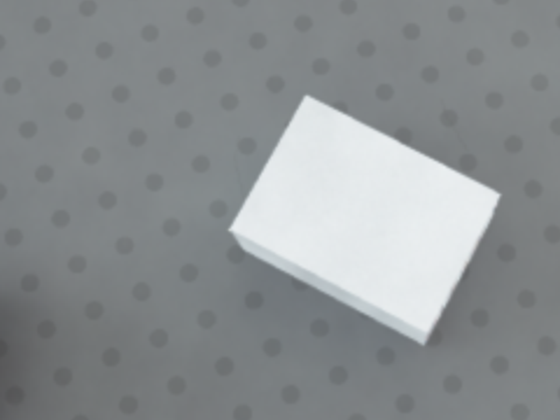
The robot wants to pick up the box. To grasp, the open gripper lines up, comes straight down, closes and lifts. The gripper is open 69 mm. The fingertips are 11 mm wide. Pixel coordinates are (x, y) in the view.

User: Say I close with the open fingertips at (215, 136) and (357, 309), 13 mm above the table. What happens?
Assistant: A finger hits the box on the way in.
